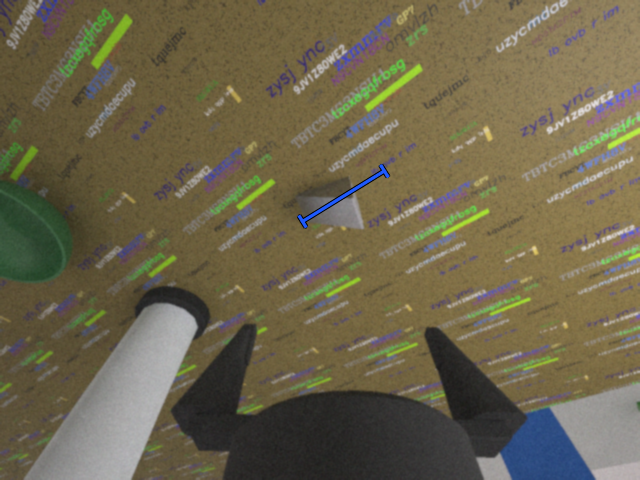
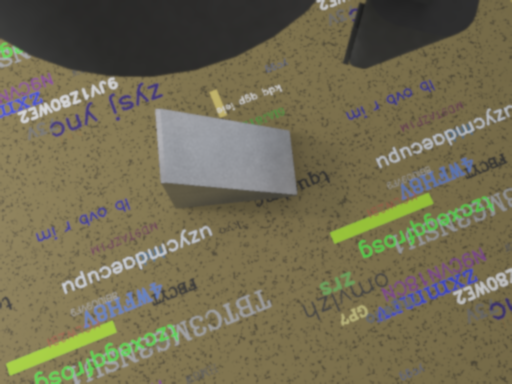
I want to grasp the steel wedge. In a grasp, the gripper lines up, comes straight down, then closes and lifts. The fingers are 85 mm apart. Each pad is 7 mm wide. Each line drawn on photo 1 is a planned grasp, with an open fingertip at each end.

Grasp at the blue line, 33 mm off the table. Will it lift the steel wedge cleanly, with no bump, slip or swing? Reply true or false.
false
